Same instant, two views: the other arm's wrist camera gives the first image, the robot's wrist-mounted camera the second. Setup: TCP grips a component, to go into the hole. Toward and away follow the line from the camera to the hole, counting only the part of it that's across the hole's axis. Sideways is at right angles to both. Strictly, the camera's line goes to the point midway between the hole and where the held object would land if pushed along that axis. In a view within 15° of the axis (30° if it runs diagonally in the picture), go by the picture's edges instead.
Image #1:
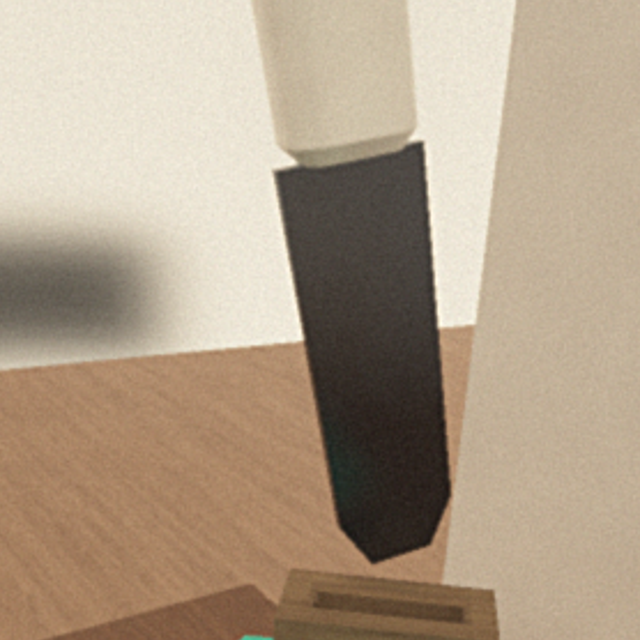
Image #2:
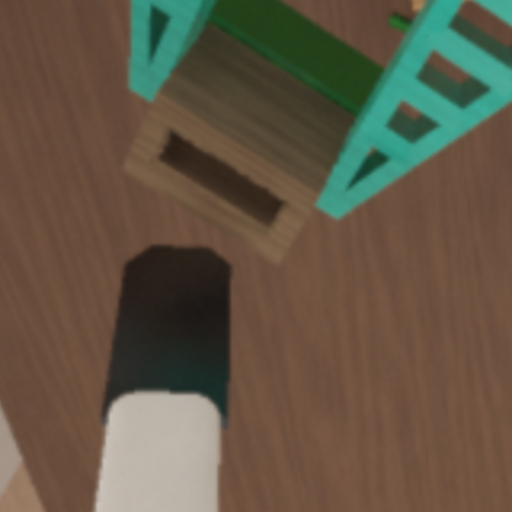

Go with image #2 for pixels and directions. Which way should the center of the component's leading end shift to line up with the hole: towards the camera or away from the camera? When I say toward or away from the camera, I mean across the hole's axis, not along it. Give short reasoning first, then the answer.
Image #2: tip at (179, 248), hole at (219, 182)
Image #1: tip at (400, 553), hole at (389, 603)
Let g be the gap along the axis, d the offset away from image #2's camera, and s the offset to the right in image #2
s ≈ -0.3 mm
In image #2 it looks 12.8 mm out along the axis: 0.46 g + 0.89 d = 12.8
In image #1 it looks 8.0 mm out along the axis: 0.87 g + 0.5 d + 0.02 s = 8.0
Solving: g = 1.3 mm, d = 13.7 mm
Final answer: towards
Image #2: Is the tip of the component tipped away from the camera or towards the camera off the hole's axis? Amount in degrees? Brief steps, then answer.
Tip at (179, 248)
50 mm back along its center line: (166, 402)
If it were straight, that would be at (89, 401)
The difference has a component of 33.9 px towards the camera
At about 5.38 px/mm, that's 33.9 / 5.38 = 6.3 mm
Its back end leans asin(6.3 / 50) = 7° that way, so its tip points away from the camera
Final answer: 7 degrees away
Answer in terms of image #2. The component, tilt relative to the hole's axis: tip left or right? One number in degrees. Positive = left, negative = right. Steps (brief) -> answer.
Tip at (179, 248)
50 mm back along its center line: (166, 402)
If it were straight, that would be at (89, 401)
The difference has a component of 66.4 px right
At about 6.79 px/mm, that's 66.4 / 6.79 = 9.8 mm
Its back end leans asin(9.8 / 50) = 11° that way, so its tip points left
Final answer: 11
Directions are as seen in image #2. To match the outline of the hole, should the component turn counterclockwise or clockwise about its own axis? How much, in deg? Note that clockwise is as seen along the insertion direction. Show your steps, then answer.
Across its tip, its midline runs from (150, 247) to (208, 248)
Matched to the hole, that would run from (153, 235) to (205, 260)
So it's rolled about 26° counterclockwise
Final answer: 26 degrees clockwise
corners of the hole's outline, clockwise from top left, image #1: (316, 586), (464, 601), (465, 621), (311, 604)
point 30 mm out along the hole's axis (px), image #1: (411, 397)
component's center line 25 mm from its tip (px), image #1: (381, 403)
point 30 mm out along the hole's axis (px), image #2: (171, 265)
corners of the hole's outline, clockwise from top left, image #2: (169, 132), (283, 203), (267, 230), (156, 161)
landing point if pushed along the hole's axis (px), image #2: (181, 244)
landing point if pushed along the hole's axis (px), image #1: (399, 561)
